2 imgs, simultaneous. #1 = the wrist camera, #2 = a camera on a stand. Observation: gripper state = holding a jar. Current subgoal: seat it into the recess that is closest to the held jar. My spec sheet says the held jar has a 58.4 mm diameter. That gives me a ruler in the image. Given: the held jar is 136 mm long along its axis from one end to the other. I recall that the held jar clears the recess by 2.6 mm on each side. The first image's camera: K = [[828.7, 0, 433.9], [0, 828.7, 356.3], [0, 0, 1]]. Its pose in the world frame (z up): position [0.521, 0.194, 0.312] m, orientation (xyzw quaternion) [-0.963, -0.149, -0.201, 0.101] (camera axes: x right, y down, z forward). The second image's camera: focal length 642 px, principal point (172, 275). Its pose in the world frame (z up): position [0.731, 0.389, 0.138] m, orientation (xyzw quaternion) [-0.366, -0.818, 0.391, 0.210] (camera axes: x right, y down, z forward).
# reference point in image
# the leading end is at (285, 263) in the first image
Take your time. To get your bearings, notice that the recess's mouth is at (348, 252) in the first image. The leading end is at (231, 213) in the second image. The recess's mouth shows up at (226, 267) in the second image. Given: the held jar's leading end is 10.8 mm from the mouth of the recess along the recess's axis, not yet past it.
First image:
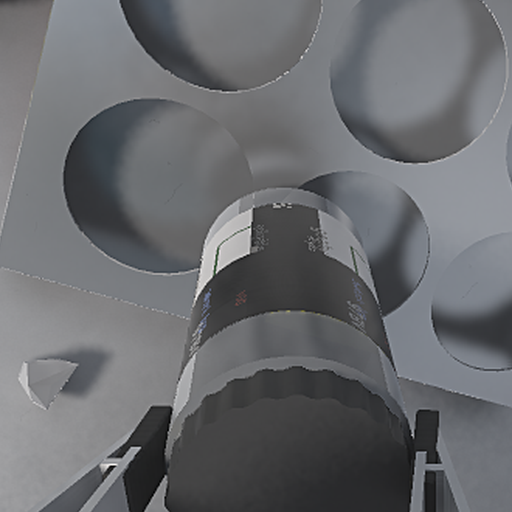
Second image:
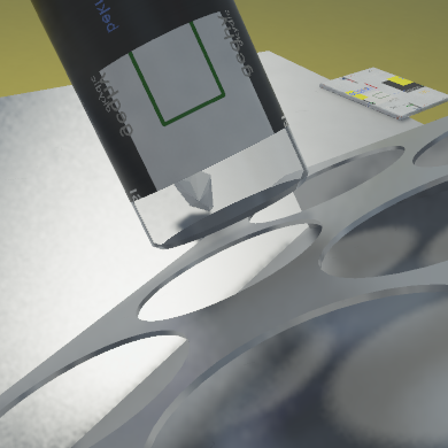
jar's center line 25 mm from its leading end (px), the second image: (199, 146)

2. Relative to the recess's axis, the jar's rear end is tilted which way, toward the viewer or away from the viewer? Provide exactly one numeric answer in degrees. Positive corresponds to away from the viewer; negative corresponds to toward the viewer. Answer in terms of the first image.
-1
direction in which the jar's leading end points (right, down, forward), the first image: [-0.17, -0.49, 0.86]
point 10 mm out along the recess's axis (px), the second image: (212, 239)
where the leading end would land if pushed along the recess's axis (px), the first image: (283, 252)

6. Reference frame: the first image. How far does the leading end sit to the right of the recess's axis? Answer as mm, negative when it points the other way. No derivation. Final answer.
-23.5

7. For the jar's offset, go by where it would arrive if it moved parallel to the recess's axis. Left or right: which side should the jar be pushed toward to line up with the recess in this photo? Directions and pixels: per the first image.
right
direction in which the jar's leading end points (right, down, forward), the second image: [0.44, 0.88, 0.16]

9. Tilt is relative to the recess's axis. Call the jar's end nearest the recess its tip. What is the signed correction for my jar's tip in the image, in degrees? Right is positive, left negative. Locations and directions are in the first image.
-3°

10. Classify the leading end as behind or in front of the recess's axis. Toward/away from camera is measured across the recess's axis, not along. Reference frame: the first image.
in front

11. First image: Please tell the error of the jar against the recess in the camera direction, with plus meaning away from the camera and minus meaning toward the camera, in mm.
-6.1 mm
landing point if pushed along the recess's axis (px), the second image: (244, 241)
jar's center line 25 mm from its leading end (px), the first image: (286, 292)
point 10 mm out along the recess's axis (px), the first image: (351, 262)

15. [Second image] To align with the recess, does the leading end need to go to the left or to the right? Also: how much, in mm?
left, 9.2 mm

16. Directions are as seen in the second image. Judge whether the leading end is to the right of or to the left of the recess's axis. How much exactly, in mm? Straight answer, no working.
right, 9.2 mm

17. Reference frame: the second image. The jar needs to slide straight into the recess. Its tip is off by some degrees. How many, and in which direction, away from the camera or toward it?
3 degrees, toward the camera.

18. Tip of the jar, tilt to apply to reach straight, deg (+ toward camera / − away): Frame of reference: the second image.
-3°
